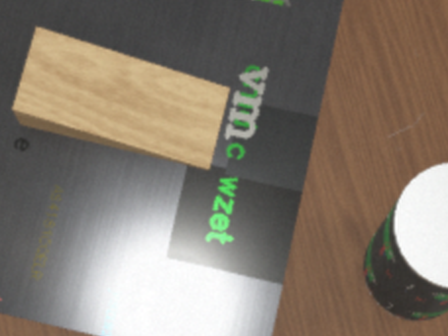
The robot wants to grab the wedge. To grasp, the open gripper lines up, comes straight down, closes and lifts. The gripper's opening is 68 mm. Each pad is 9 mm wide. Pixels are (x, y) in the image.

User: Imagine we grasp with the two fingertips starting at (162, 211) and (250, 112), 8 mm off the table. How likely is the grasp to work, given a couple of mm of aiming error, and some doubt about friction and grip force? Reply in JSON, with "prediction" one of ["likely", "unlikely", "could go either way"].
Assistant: {"prediction": "unlikely"}
